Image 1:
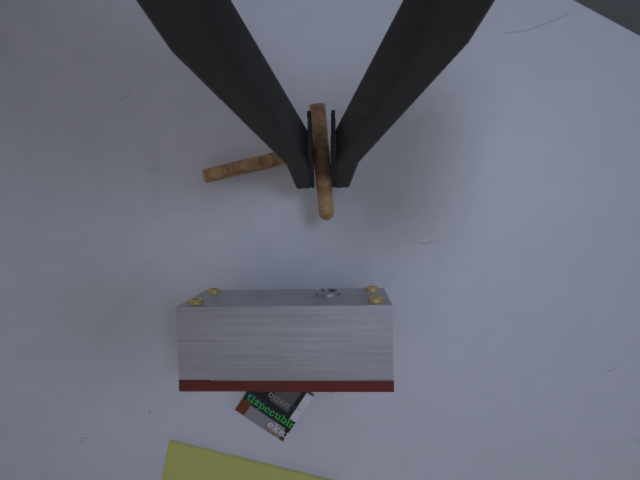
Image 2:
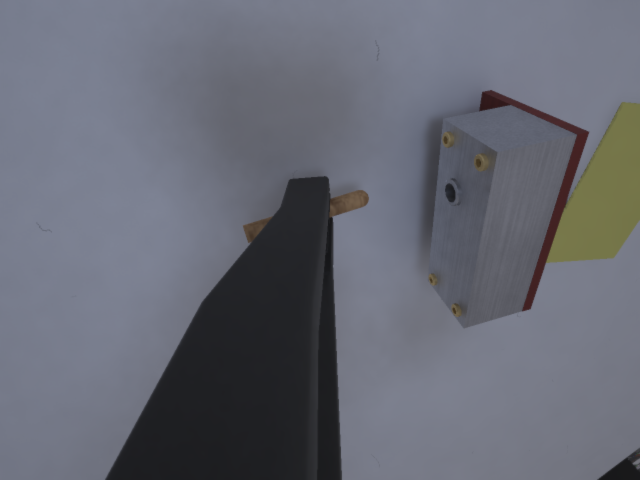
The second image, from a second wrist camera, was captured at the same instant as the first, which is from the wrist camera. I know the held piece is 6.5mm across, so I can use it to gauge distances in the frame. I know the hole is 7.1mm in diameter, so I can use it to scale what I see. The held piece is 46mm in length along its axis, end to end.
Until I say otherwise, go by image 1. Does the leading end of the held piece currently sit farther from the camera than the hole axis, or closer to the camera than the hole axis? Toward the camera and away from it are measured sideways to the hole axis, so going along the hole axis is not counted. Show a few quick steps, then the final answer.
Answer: Image 1: leading end at (327, 220), hole at (328, 290)
Image 2: leading end at (368, 196), hole at (450, 192)
Let g be the gap along the axis, d the offset away from image 1's camera, and s the offset to the right in image 1
s ≈ 0.3 mm
In image 1 it looks 28.9 mm out along the axis: 0.98 g + 0.2 d = 28.9
In image 2 it looks -5.7 mm across the axis (down is positive): -0.54 d - 0.84 s = -5.7
Solving: g = 27.4 mm, d = 10.1 mm
Final answer: Farther
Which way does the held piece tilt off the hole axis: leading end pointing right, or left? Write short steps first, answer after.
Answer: Leading end at (327, 220)
30 mm back along its center line: (320, 146)
If it were straight, that would be at (325, 146)
The difference has a component of 4.5 px left
At about 2.45 px/mm, that's 4.5 / 2.45 = 1.8 mm
Its tail end leans asin(1.8 / 30) = 3° that way, so its leading end points right
Final answer: Right
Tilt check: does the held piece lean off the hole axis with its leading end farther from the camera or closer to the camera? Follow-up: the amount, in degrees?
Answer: Farther, 3°
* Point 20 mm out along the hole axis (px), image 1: (326, 239)
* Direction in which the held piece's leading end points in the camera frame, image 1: [0.09, 0.99, 0.11]
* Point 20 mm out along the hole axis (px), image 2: (398, 205)
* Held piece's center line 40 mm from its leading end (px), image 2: (263, 228)
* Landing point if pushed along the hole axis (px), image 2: (436, 180)
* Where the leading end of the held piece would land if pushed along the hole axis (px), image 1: (328, 285)
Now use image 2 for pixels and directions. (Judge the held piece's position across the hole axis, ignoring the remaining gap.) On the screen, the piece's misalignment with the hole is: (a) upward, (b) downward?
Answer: (a) upward
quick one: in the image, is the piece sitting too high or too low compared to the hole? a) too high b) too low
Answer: a
